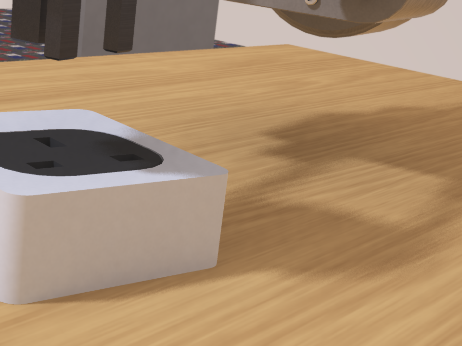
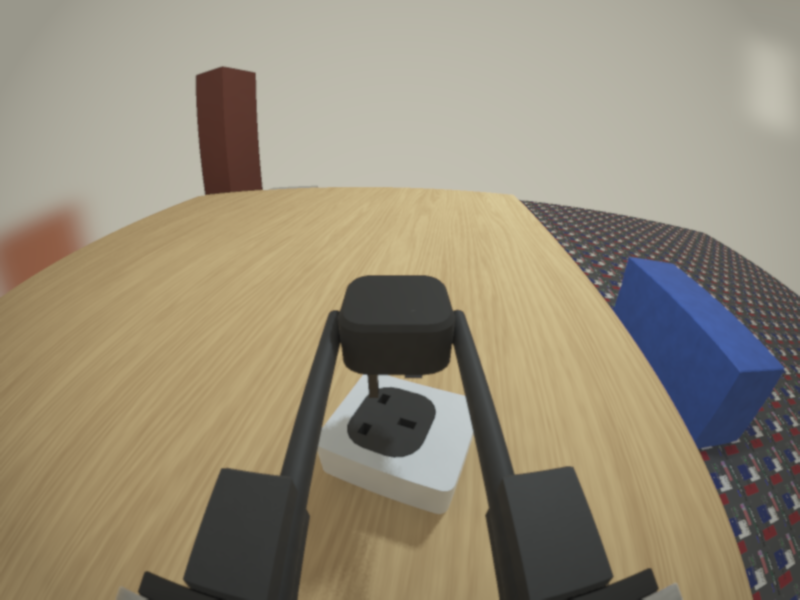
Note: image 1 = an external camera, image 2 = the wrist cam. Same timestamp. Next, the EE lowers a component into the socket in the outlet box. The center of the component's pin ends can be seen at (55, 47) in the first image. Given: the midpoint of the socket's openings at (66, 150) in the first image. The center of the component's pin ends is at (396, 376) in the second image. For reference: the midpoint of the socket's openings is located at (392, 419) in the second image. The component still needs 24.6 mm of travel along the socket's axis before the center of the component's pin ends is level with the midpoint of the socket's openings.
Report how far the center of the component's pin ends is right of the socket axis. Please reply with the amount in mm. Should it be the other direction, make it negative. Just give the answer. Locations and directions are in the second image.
2.1
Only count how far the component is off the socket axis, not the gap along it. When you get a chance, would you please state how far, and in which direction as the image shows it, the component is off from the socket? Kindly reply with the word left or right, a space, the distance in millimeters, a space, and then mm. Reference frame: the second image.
right 2.1 mm
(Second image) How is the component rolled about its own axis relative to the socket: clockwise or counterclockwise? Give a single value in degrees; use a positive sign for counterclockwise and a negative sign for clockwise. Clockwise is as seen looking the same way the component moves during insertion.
23
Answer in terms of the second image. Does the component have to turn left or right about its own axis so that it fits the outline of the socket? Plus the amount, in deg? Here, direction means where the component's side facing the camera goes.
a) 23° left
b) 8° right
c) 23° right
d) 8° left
a
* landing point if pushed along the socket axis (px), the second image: (396, 412)
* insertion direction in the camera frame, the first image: [-0.12, 0.96, 0.27]
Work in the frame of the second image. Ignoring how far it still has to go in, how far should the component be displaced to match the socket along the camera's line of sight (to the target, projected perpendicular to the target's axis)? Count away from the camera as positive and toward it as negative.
-4.1 mm
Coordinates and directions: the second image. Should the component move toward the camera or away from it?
toward
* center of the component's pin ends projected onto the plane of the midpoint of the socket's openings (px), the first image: (48, 151)
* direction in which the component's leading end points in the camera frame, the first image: [-0.12, 0.96, 0.27]
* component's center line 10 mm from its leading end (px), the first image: (59, 3)
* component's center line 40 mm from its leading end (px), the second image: (396, 297)
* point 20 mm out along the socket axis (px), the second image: (392, 390)
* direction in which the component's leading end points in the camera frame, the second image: [0.00, 0.88, 0.48]
